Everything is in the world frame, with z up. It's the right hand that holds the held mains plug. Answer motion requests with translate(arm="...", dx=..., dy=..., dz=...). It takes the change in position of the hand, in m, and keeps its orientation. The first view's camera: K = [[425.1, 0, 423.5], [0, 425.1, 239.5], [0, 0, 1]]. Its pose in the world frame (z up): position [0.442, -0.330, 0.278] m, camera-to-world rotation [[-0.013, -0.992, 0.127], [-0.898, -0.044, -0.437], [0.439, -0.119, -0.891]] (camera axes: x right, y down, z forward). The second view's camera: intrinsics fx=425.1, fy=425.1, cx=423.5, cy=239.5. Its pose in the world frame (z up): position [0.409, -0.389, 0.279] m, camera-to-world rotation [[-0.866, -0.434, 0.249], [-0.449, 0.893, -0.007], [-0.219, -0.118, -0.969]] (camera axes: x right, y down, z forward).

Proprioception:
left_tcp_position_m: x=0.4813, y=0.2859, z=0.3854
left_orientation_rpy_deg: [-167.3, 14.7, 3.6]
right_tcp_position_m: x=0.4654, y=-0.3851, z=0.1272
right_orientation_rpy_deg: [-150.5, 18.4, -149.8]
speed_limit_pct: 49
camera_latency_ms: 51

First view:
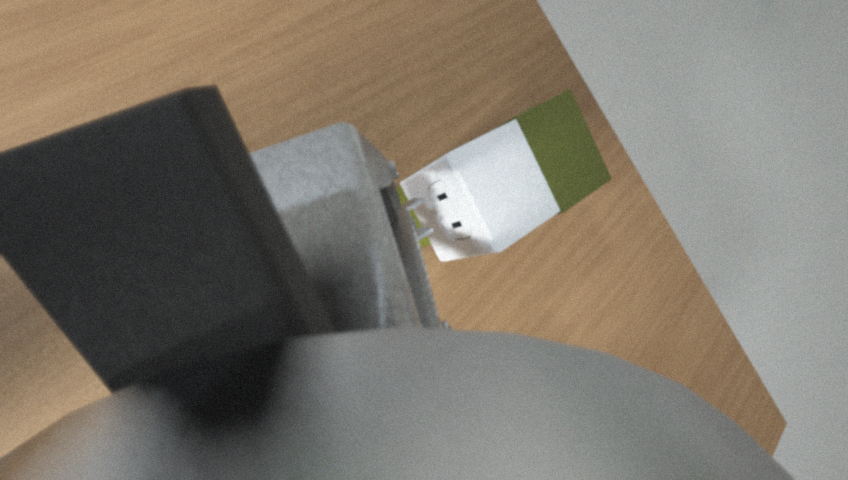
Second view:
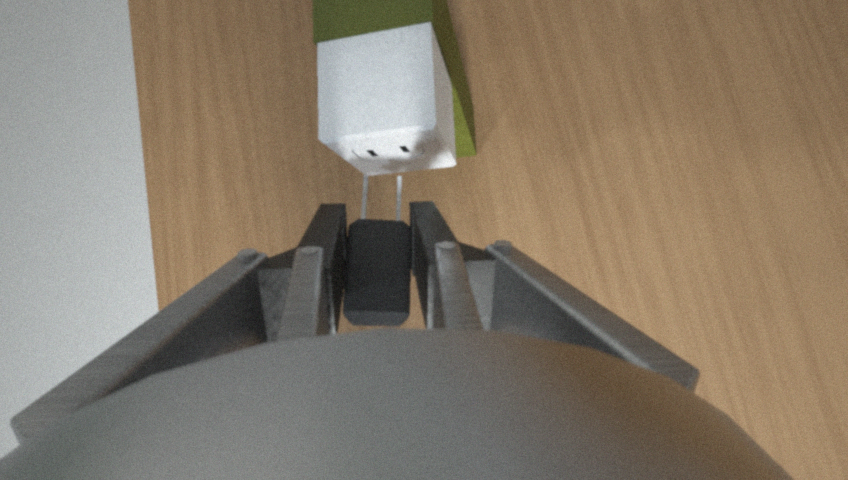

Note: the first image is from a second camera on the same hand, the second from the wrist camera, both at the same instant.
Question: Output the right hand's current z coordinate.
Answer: 0.1272

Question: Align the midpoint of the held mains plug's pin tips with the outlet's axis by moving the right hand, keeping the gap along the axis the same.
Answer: translate(arm="right", dx=-0.0031, dy=-0.0018, dz=0.0032)

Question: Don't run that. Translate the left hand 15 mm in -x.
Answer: translate(arm="left", dx=-0.0150, dy=0.0000, dz=0.0000)
